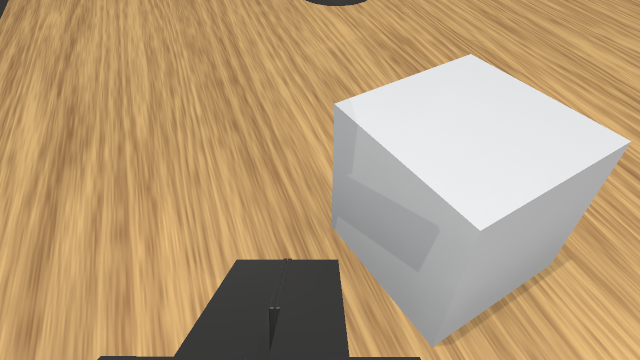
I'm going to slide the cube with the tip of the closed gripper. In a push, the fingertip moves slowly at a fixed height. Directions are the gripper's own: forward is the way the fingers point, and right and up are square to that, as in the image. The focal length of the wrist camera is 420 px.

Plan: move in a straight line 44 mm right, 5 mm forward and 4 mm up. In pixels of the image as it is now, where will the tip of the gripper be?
[434, 277]

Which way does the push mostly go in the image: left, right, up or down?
right

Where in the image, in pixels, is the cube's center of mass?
[452, 191]

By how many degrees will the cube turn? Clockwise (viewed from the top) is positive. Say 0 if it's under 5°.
-27
